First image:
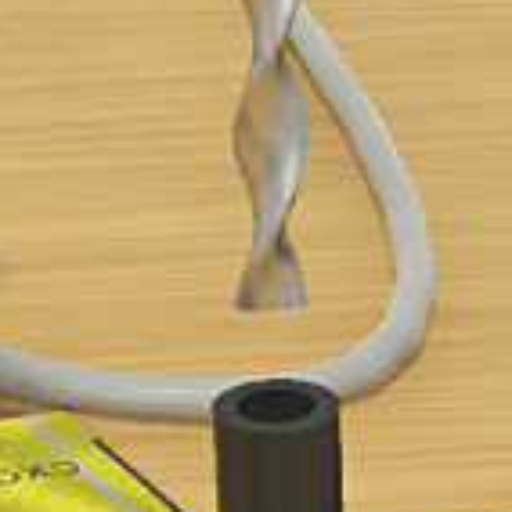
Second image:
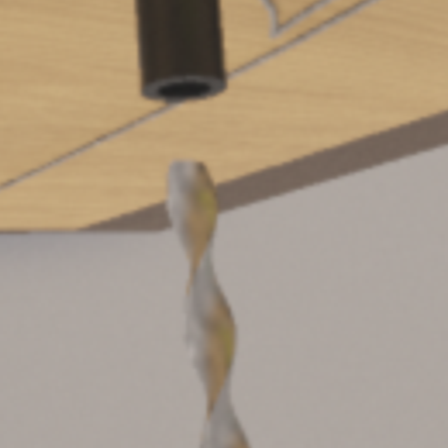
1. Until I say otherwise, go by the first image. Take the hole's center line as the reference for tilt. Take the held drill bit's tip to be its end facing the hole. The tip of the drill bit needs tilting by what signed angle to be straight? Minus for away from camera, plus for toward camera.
-3°
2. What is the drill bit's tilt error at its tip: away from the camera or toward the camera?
The tip is off by 3° toward the camera.
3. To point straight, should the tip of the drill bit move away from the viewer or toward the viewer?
away
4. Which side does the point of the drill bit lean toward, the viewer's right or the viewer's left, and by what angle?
The viewer's left, 2°
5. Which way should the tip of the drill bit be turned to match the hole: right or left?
Right
